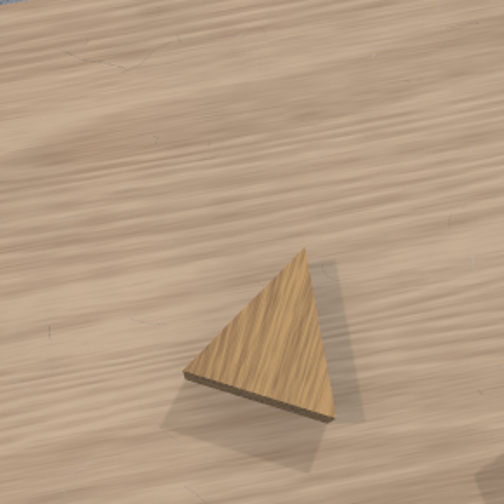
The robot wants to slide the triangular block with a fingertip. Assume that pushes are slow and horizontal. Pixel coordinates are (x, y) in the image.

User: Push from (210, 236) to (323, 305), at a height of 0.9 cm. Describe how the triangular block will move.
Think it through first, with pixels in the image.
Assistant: In the image, it goes mostly right.
The center of mass is at (272, 350).
The push's line passes above the center of mass.
Pushing right, above the center of mass, turns it clockwise.
Answer: It slides, and turns clockwise by about 40° (seen from above).
